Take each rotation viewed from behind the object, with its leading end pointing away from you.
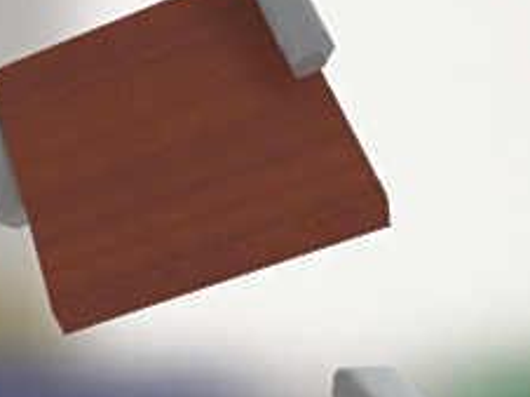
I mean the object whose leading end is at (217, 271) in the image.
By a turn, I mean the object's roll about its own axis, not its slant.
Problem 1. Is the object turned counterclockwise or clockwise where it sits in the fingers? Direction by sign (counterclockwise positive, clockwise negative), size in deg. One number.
12
